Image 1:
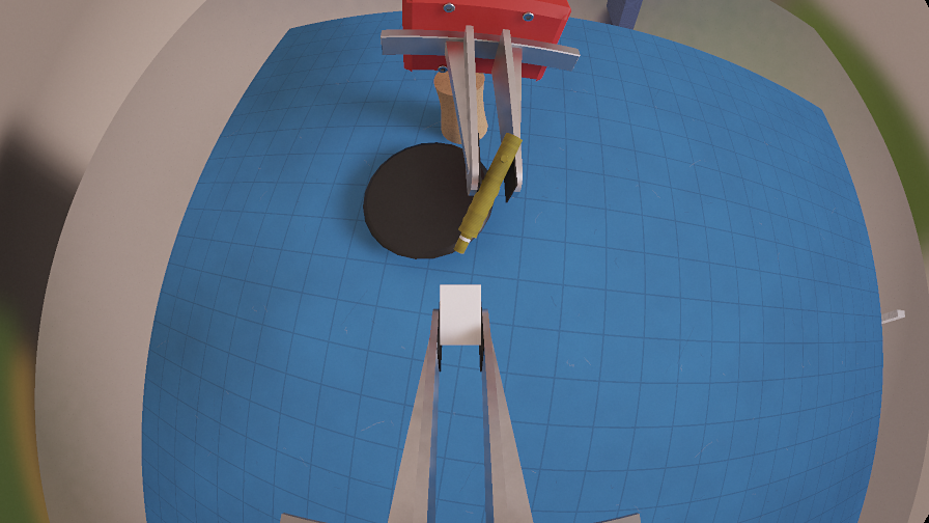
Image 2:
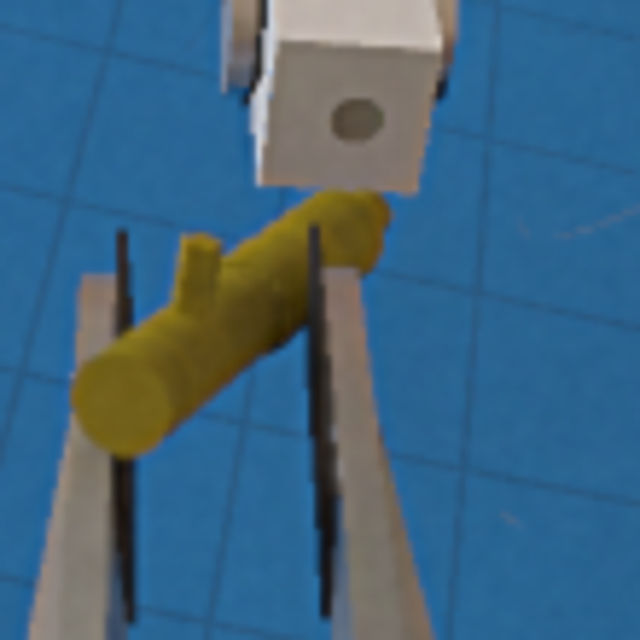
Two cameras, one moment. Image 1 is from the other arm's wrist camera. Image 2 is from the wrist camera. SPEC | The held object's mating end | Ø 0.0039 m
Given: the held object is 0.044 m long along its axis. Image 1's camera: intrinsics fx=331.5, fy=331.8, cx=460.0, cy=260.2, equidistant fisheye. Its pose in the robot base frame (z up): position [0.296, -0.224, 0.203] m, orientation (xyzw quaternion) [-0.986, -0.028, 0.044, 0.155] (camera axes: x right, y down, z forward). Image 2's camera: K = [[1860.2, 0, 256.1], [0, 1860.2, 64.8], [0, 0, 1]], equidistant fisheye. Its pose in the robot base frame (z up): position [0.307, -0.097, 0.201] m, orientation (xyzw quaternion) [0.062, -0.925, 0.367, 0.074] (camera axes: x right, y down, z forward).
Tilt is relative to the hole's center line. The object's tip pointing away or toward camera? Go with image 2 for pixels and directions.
away
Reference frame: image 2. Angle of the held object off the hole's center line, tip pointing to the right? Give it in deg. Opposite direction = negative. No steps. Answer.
+19
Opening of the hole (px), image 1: [458, 285]
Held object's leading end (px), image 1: [458, 251]
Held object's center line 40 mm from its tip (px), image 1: [509, 146]
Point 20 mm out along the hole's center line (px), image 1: [458, 228]
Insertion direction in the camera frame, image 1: [0.00, 1.00, -0.09]
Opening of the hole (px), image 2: [356, 120]
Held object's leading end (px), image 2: [367, 212]
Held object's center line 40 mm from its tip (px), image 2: [148, 383]
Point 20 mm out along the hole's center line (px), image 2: [377, 283]
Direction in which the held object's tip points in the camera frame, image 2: [0.36, -0.17, 0.92]
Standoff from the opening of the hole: 11.8 mm
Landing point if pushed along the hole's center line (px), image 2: [355, 120]
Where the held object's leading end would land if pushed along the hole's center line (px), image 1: [458, 285]
